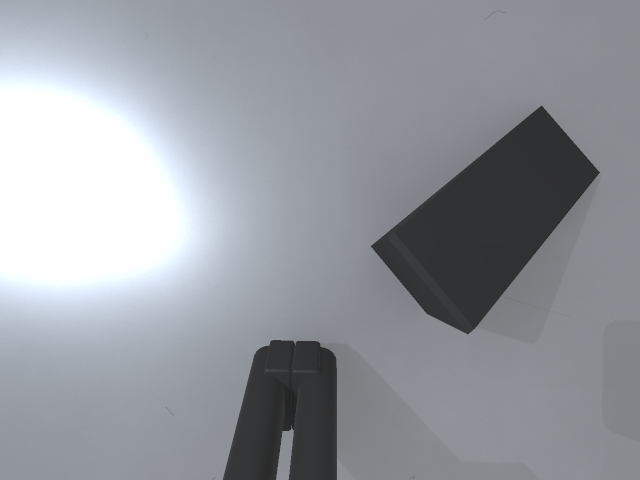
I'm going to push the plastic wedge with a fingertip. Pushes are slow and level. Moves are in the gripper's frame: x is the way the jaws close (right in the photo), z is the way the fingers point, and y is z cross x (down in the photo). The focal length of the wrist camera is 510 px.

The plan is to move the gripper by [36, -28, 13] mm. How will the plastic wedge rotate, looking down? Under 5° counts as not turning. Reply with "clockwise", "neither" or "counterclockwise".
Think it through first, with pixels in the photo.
The push goes from [295, 369] to [415, 270].
In the photo, it goes mostly right.
The center of mass is at [472, 226]. Projected to the push's height, it's at [465, 228].
The push's line passes through the center of mass.
Pushing right, through the center of mass, slides it with almost no turn.
Answer: neither
